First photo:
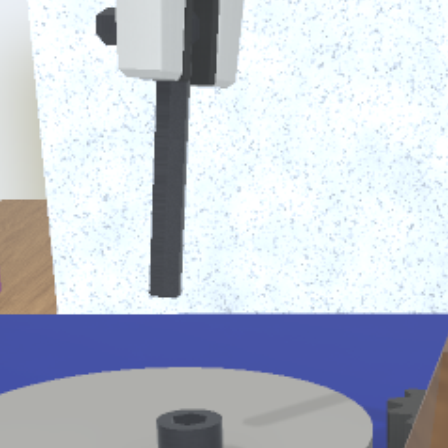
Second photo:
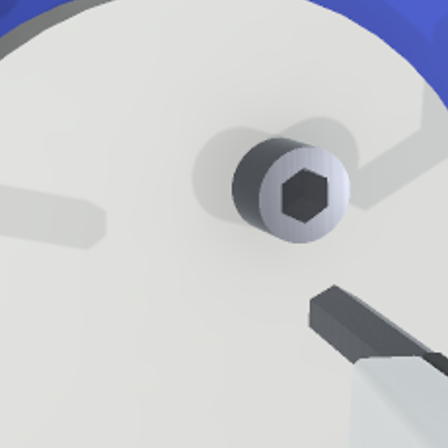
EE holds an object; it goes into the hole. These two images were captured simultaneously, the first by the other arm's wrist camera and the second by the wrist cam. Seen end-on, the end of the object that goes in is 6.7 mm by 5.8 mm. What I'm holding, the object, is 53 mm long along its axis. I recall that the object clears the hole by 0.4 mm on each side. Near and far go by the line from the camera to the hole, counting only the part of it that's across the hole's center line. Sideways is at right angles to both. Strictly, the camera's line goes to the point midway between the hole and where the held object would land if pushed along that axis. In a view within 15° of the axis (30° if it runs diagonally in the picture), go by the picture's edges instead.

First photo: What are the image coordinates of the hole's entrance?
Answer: [189, 419]

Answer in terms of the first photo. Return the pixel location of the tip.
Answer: [165, 296]

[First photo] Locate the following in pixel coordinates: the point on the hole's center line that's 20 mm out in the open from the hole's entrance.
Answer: [183, 319]

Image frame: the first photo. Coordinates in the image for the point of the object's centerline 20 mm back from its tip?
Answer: [169, 191]

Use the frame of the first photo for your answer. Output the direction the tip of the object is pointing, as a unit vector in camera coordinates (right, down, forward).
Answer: [-0.07, 0.96, 0.28]

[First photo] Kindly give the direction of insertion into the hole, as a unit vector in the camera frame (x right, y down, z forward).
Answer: [0.01, 0.92, 0.40]

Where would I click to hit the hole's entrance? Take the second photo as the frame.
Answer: [304, 195]

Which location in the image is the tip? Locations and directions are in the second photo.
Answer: [332, 311]

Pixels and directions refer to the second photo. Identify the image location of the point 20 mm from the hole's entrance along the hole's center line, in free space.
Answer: [378, 223]

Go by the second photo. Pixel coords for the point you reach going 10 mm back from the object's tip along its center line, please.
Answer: [359, 332]

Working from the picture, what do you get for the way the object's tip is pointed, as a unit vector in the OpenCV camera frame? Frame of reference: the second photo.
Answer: [-0.05, -0.29, 0.96]

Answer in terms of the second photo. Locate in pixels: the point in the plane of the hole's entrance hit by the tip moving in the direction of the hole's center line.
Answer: [256, 271]

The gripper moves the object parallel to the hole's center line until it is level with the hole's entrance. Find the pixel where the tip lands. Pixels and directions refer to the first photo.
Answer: [171, 402]

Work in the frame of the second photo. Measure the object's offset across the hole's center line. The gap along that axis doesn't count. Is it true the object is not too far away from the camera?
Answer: Yes

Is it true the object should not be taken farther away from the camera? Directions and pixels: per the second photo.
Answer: No

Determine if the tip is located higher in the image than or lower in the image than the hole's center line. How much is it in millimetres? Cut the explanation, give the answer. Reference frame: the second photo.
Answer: 11.6 mm lower

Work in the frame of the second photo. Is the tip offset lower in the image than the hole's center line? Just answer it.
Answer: yes

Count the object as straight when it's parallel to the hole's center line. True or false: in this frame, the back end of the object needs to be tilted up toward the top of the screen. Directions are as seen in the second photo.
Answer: True

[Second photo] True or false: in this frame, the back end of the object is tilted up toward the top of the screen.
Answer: False

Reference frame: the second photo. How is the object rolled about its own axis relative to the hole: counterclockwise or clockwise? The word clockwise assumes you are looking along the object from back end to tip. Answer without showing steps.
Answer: clockwise

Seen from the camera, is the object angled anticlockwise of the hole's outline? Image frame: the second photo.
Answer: No

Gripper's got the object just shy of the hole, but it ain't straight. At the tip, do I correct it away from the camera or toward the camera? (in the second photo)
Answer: Toward

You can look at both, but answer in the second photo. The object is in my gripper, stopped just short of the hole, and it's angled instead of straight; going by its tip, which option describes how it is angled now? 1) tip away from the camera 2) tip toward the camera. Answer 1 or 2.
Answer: 1

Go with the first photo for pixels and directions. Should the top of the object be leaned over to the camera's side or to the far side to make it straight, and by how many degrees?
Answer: To the camera's side, 6 degrees.

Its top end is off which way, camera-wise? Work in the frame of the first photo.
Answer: Away from the camera.

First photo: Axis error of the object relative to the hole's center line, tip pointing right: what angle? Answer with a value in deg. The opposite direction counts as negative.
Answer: -6

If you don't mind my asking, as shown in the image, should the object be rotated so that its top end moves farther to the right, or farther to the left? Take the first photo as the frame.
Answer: Its top end should move 6° farther to the left.
